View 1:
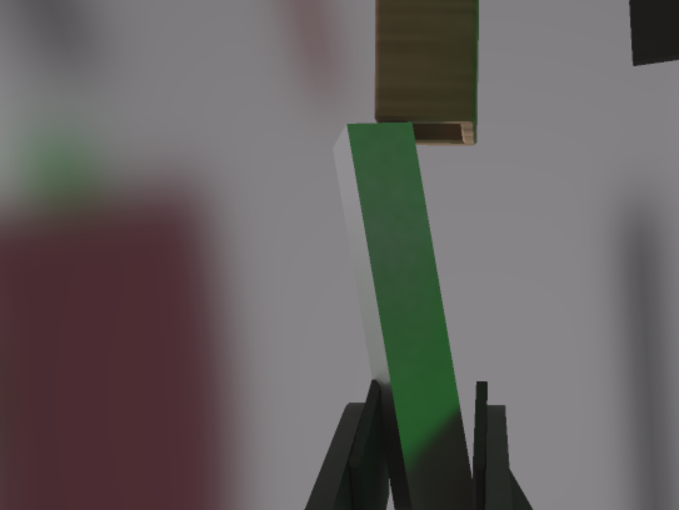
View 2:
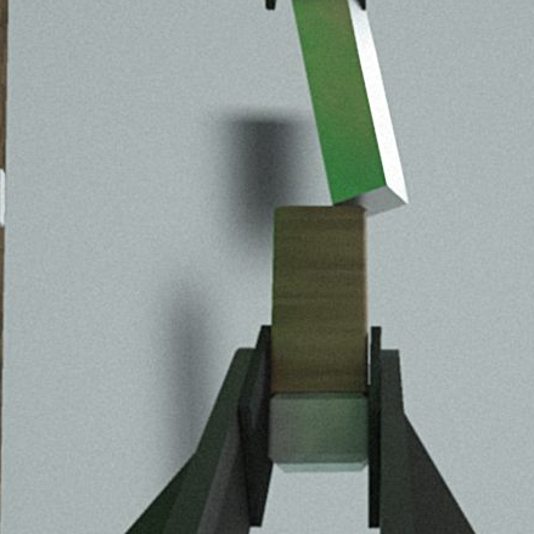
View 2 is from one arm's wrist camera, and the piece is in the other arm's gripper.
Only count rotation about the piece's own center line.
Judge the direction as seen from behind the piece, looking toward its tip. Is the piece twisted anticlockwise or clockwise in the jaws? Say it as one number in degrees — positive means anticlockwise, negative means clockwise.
-23
